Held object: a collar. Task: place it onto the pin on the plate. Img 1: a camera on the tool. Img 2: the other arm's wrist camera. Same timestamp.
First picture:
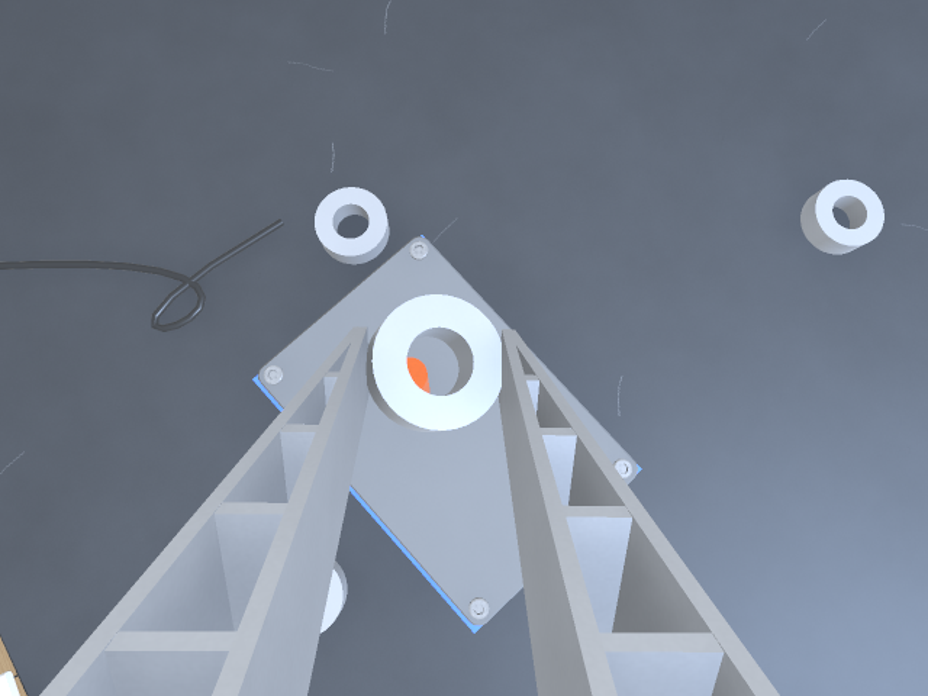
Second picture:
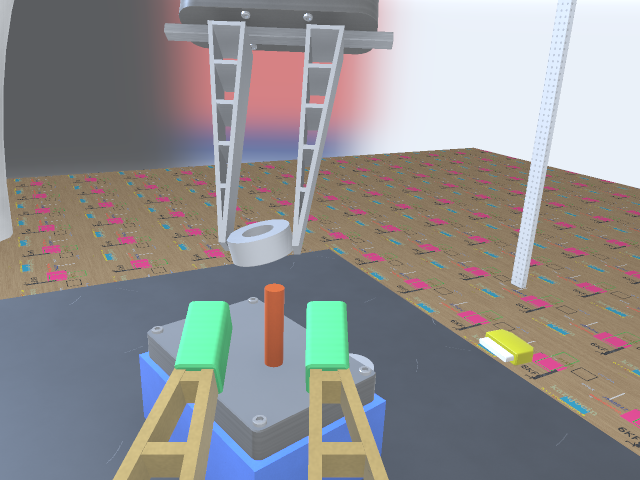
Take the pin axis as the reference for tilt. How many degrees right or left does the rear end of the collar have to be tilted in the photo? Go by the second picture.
15° right.
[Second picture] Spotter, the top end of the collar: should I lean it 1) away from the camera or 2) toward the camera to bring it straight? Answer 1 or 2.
2
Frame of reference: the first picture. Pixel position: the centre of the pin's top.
(409, 375)
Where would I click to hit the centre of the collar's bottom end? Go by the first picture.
(427, 368)
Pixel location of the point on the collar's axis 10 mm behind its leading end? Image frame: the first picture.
(437, 362)
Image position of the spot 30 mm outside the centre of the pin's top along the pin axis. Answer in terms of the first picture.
(403, 358)
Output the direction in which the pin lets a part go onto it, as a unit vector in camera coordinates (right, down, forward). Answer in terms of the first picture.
[-0.03, 0.16, 0.99]
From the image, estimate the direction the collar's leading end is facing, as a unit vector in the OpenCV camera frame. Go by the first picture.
[-0.29, 0.15, 0.95]
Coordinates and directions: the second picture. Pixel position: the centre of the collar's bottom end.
(264, 253)
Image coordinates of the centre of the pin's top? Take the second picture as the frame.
(274, 287)
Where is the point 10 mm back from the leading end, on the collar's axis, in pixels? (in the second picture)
(259, 235)
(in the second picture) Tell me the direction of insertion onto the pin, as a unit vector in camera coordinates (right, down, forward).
[-0.04, 0.94, 0.33]
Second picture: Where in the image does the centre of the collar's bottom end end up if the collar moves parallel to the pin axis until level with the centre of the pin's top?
(264, 286)
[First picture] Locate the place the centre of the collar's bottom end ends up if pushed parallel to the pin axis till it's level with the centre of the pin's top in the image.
(429, 377)
